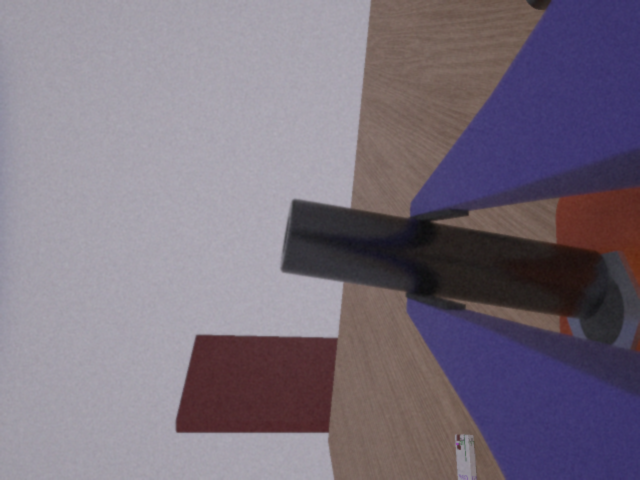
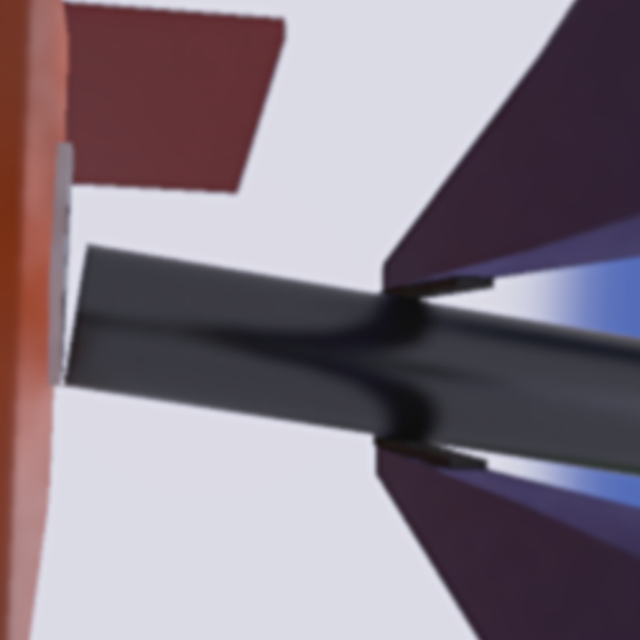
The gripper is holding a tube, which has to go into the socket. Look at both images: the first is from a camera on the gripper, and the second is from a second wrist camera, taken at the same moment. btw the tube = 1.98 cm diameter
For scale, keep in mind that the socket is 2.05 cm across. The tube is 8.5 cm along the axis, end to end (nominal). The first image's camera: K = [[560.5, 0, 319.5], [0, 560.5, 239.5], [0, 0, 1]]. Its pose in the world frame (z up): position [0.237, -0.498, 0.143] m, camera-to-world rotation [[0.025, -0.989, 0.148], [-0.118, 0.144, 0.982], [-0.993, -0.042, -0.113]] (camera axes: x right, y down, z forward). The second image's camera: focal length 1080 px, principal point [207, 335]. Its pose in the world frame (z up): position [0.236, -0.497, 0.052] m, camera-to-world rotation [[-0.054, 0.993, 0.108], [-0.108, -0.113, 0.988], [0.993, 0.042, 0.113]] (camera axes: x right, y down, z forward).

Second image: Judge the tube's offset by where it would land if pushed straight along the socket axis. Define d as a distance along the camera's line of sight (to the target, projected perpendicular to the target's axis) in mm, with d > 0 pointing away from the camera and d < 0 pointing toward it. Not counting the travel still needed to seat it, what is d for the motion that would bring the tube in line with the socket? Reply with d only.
-4.3
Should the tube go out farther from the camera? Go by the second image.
No
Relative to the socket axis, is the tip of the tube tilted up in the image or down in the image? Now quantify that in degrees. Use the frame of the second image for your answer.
7 degrees up
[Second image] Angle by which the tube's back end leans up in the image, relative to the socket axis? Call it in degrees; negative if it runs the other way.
-7
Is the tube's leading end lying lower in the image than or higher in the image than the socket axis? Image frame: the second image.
lower
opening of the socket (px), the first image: [599, 309]
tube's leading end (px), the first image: [585, 284]
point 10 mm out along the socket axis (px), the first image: [564, 308]
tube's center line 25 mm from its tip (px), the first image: [501, 270]
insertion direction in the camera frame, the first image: [0.99, 0.04, 0.11]
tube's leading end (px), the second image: [75, 314]
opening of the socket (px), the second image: [66, 263]
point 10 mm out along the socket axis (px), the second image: [143, 266]
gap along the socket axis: 0.13 cm
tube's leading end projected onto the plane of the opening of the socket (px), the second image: [65, 314]
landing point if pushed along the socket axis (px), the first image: [590, 284]
